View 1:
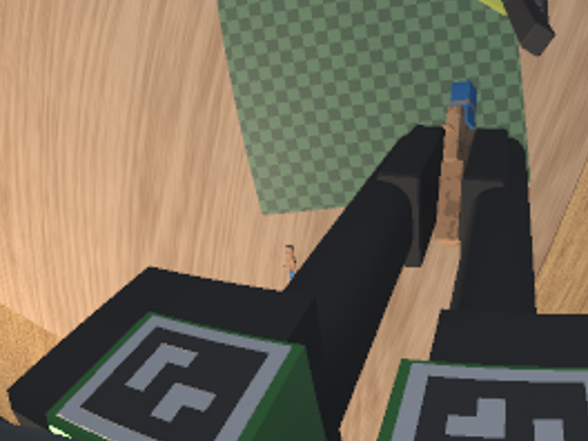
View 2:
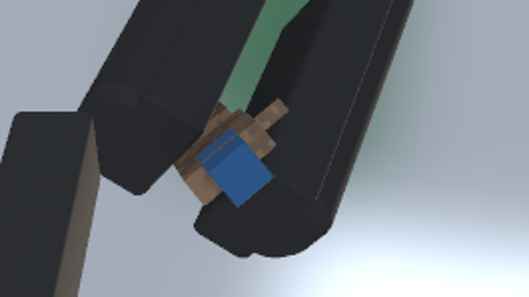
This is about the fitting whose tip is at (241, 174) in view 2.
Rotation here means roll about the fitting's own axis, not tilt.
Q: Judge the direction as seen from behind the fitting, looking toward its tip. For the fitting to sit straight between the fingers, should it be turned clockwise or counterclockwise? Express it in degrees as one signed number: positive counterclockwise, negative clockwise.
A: -18
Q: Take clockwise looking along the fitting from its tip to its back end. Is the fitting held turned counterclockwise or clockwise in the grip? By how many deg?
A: Clockwise, 18 degrees
